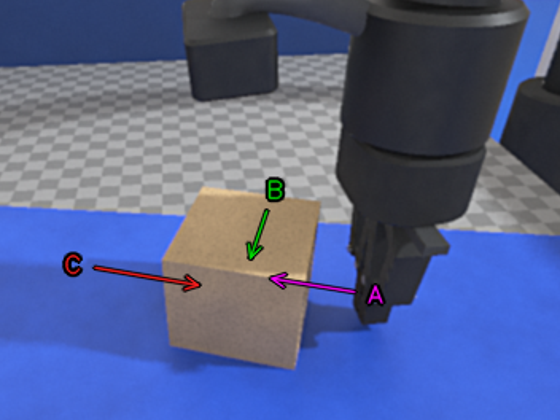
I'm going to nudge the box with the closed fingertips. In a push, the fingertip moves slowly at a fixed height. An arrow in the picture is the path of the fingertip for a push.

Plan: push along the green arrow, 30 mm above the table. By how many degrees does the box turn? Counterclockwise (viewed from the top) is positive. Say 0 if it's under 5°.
0
